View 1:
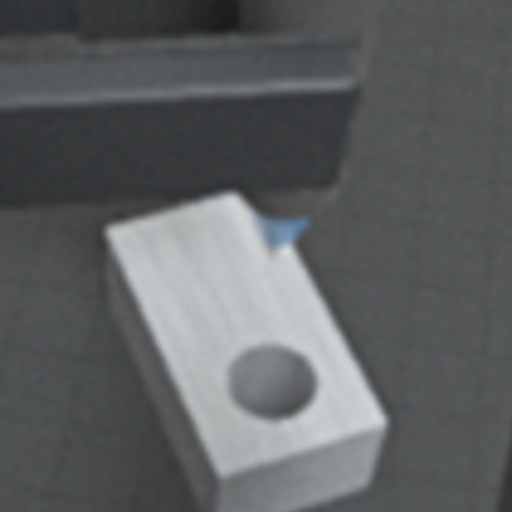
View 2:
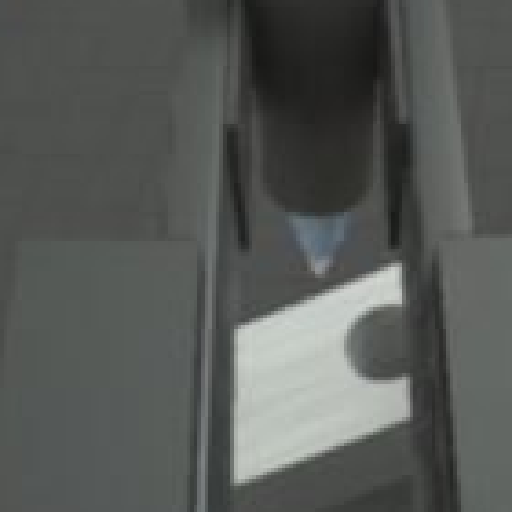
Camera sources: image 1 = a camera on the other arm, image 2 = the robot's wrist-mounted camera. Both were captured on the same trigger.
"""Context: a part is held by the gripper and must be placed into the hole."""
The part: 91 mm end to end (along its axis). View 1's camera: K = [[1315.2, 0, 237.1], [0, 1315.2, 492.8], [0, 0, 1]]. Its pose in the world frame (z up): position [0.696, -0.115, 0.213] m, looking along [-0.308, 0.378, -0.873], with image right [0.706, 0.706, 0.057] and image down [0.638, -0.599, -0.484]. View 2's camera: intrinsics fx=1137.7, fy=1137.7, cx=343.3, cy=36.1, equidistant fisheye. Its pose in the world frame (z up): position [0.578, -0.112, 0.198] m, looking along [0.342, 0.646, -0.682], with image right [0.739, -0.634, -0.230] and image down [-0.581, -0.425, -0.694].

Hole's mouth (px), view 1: (272, 381)
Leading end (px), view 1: (273, 254)
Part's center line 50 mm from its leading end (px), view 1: (300, 71)
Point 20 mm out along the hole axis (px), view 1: (282, 311)
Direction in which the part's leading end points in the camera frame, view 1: [-0.04, 0.26, 0.96]
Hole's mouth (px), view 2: (387, 342)
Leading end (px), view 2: (319, 271)
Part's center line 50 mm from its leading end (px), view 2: (315, 56)
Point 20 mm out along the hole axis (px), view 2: (363, 282)
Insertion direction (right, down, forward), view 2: [0.23, 0.69, 0.68]
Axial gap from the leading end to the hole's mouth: 27.1 mm
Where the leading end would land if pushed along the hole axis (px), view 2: (357, 353)
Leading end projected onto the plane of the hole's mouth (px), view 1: (260, 355)
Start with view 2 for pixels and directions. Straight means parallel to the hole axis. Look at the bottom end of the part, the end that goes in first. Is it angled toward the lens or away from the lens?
away
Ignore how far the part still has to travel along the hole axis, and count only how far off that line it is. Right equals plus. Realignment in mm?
5.7 mm
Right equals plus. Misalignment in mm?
-5.7 mm
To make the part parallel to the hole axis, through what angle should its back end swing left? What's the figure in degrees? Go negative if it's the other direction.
12
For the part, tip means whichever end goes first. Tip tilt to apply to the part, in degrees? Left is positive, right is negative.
-12°
